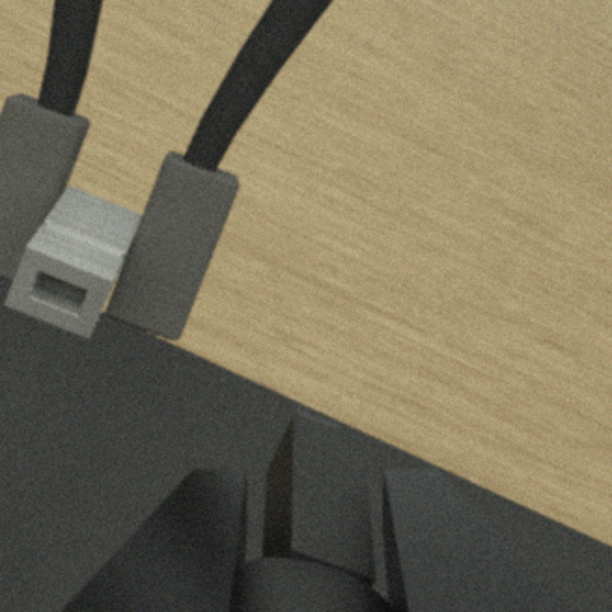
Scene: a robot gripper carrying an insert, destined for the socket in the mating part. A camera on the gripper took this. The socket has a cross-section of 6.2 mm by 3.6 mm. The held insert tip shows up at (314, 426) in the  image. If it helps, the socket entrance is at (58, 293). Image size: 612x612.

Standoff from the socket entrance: 4 mm
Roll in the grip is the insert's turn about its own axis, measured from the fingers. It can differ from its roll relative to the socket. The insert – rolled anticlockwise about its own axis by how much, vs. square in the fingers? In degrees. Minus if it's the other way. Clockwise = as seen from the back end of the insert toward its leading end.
-23
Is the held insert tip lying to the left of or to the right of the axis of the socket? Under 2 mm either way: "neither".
Right
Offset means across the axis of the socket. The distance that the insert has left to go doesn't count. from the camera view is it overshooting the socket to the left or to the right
to the right
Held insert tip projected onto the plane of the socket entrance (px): (314, 409)
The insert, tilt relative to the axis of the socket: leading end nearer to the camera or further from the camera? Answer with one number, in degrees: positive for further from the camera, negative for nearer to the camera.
+1
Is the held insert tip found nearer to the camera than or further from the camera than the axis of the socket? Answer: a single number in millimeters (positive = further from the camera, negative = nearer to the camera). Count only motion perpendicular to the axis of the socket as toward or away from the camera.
+7
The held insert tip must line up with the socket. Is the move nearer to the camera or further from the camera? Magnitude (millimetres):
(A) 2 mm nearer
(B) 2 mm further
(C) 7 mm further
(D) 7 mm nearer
D
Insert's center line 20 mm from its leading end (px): (315, 530)
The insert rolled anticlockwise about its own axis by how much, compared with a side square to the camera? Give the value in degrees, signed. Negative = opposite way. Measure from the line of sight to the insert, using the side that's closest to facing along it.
-23
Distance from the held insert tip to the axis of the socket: 34 mm
